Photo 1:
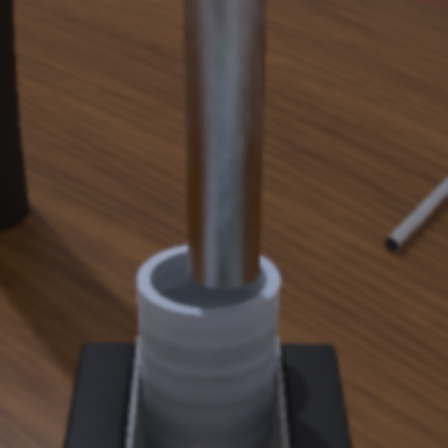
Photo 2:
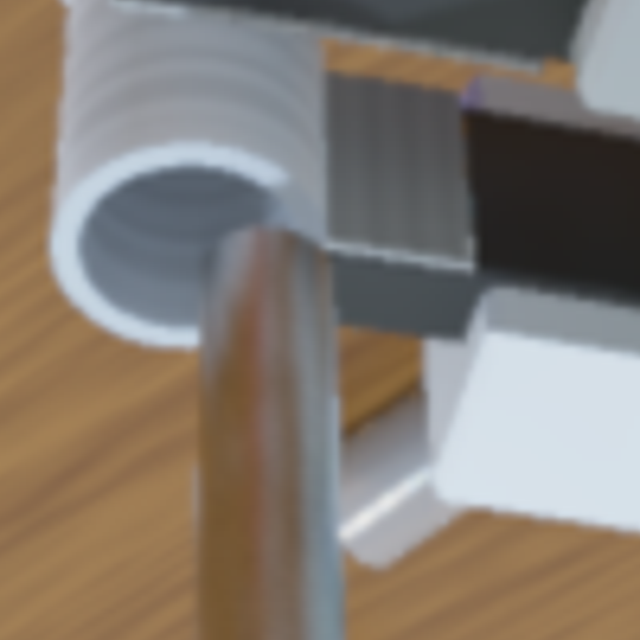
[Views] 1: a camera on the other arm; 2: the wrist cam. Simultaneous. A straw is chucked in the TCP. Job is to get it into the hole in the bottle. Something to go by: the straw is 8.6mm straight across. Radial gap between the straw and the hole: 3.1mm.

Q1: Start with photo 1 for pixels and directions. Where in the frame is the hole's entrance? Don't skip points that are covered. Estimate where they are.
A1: [208, 277]
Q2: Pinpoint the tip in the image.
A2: [224, 270]
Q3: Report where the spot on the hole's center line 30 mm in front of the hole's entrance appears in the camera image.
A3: [210, 49]
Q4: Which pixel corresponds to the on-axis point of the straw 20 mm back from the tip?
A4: [224, 115]
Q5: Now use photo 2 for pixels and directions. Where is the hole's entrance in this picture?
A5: [189, 249]
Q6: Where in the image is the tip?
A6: [266, 275]
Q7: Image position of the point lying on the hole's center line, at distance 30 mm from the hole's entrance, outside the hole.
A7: [184, 586]
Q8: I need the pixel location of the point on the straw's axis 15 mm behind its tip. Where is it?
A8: [268, 439]
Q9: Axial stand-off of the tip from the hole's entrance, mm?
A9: 3.7 mm
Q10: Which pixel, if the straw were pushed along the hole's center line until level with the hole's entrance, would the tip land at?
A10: [265, 238]
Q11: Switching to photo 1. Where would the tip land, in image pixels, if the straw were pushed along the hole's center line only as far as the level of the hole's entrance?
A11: [223, 296]
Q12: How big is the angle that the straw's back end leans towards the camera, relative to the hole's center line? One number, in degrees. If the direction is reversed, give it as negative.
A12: 0
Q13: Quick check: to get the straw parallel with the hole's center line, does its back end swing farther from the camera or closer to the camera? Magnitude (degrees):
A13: 0°
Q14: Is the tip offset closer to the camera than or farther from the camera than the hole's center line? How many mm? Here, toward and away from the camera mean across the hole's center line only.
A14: 4.7 mm closer
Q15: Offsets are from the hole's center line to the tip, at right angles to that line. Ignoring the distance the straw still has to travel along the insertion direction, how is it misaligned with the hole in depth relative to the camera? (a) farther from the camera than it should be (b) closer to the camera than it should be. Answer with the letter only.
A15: b
